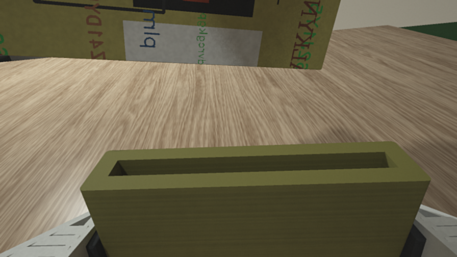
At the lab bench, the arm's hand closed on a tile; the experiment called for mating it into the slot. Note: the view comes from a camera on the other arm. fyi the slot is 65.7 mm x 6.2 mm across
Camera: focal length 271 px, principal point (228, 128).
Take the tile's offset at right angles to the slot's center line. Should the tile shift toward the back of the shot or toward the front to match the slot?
Toward the front
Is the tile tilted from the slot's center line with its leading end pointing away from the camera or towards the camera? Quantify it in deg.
1 degree away
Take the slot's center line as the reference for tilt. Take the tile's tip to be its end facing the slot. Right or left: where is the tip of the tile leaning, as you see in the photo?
left
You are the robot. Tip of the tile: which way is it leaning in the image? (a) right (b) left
b
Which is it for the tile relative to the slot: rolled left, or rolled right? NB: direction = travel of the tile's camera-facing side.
right
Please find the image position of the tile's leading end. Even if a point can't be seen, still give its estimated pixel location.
(175, 60)
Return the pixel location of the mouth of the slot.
(250, 163)
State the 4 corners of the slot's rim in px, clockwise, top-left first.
(117, 160), (384, 151), (398, 167), (107, 176)
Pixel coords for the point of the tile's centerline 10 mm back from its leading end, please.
(175, 6)
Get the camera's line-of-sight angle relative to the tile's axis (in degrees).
74
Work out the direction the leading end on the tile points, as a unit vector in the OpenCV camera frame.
[-0.11, 0.87, 0.49]
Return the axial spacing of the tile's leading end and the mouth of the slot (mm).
24.4
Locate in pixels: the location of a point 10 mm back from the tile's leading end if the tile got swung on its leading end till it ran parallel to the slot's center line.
(167, 6)
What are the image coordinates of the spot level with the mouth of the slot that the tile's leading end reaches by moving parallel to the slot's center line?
(189, 159)
